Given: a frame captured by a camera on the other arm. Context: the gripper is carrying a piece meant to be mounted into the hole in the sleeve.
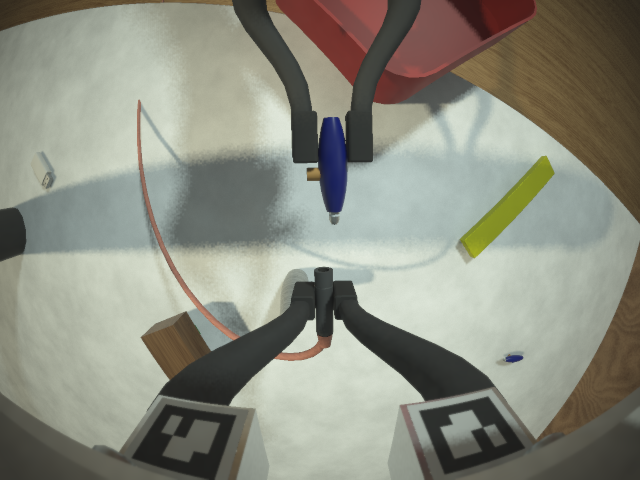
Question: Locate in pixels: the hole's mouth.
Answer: [323, 269]
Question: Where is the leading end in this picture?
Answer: [334, 223]
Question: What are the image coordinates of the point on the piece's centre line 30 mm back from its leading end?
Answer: [331, 132]
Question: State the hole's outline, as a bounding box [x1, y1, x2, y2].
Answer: [317, 267, 329, 271]
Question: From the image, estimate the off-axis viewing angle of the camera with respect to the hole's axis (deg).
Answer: 70 degrees
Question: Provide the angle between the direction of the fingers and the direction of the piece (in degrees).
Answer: 4 degrees
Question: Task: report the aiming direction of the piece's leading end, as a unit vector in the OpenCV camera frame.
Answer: [0.04, 0.95, 0.32]
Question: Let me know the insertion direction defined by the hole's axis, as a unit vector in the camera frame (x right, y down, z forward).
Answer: [0.02, 0.97, 0.24]
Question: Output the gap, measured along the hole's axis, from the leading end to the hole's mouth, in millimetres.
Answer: 16.3 mm
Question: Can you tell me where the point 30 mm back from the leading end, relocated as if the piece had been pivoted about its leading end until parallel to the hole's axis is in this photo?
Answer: [332, 133]
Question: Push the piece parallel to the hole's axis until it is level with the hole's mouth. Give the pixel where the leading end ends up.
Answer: [335, 270]
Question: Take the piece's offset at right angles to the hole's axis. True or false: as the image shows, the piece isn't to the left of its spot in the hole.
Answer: True
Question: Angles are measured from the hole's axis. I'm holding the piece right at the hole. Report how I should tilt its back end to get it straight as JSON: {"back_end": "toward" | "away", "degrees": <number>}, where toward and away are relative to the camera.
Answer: {"back_end": "away", "degrees": 5}
